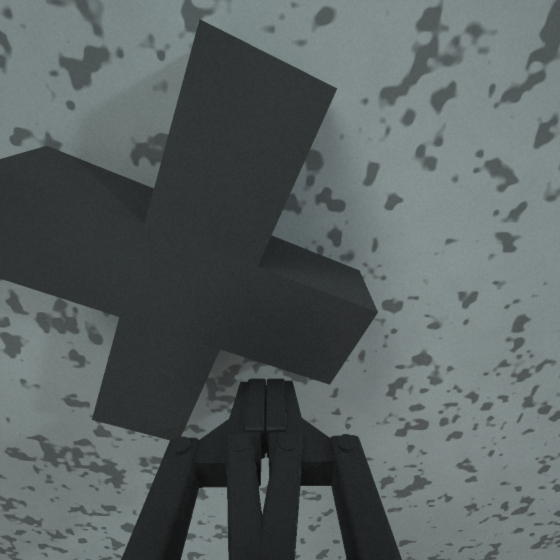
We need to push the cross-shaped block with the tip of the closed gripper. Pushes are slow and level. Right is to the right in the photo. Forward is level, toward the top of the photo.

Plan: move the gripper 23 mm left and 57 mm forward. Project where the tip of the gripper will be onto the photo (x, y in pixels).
(170, 227)

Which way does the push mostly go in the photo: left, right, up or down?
up

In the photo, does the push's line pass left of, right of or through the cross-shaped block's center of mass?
Through it

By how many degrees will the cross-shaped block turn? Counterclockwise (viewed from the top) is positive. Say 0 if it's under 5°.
0

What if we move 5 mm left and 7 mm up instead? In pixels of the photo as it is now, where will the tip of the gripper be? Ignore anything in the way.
(250, 410)
